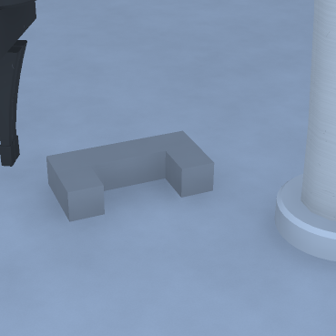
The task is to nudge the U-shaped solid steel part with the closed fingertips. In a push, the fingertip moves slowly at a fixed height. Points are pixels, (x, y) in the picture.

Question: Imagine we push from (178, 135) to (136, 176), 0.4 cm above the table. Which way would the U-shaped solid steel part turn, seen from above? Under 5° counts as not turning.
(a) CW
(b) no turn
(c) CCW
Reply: a
